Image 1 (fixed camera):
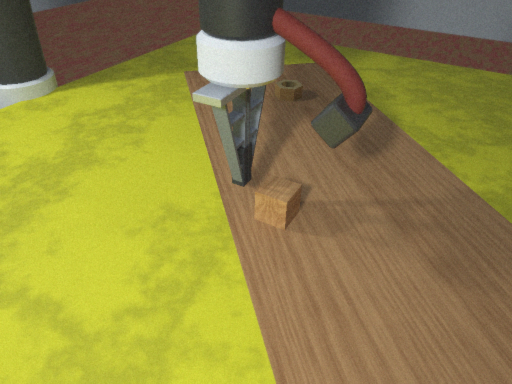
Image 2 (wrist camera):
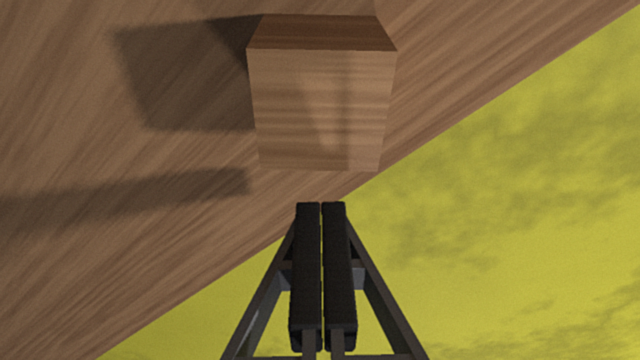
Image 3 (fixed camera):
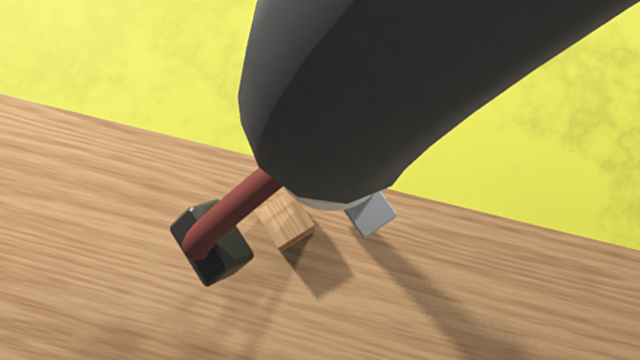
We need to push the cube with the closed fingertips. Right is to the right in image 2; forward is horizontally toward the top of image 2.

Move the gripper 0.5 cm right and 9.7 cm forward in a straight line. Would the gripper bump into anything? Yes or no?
Yes
